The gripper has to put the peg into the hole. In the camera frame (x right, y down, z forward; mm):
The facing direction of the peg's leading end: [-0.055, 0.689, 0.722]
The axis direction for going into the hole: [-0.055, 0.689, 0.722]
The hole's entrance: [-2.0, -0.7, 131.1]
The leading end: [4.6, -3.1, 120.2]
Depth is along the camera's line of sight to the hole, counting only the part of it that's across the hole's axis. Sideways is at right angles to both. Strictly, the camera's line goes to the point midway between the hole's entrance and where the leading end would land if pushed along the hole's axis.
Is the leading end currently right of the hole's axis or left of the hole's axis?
right
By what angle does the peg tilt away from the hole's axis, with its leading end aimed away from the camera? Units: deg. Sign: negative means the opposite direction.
0
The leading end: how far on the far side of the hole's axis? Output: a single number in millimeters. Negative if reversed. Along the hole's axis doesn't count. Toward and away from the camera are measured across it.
-5
